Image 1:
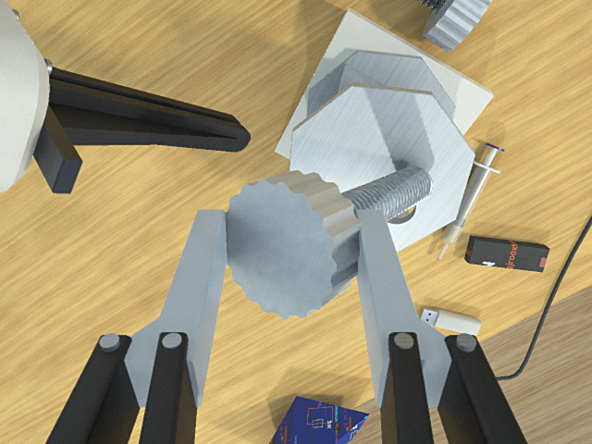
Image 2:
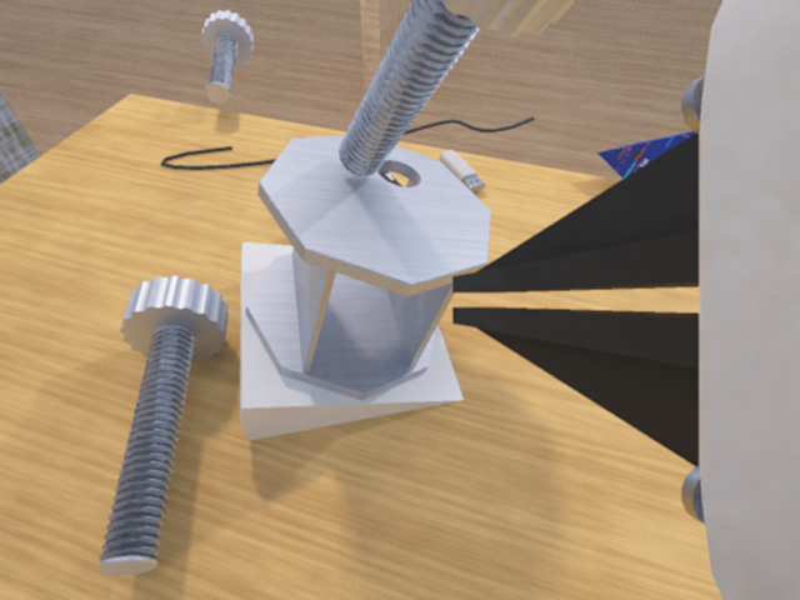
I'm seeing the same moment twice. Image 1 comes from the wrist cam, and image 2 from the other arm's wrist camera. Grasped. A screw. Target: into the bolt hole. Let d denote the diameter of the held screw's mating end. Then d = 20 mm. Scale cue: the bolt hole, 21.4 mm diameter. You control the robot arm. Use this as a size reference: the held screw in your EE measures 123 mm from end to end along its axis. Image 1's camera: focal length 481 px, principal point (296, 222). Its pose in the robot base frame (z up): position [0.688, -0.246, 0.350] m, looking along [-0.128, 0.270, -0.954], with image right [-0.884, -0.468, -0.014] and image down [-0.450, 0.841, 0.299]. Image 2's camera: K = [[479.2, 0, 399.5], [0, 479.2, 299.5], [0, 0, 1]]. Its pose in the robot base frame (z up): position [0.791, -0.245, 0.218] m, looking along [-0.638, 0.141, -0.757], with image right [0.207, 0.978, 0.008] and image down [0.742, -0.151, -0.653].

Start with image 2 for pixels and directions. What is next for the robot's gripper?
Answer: Tilt the screw's tail end 10 degrees left and 28 degrees farther from the camera, pivoting on its tip. Move the screw 19 mm right and 9 mm farther from the camera. Then guide it straight in.
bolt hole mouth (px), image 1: (396, 208)
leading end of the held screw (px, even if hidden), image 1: (415, 183)
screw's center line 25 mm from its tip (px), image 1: (396, 193)
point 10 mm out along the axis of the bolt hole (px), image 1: (397, 217)
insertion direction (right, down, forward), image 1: [0.15, -0.53, 0.84]
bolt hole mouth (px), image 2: (399, 173)
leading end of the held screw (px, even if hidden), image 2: (359, 156)
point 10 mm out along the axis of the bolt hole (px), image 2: (405, 154)
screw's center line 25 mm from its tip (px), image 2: (378, 126)
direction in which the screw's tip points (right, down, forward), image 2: [-0.37, 0.21, 0.91]
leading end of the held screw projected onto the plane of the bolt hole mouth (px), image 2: (356, 169)
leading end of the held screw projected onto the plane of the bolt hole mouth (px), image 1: (414, 178)
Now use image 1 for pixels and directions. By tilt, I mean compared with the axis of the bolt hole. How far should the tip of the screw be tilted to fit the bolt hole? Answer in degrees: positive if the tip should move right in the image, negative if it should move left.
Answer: -24°
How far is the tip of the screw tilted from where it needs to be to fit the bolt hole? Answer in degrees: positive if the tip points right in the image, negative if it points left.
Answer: +24°
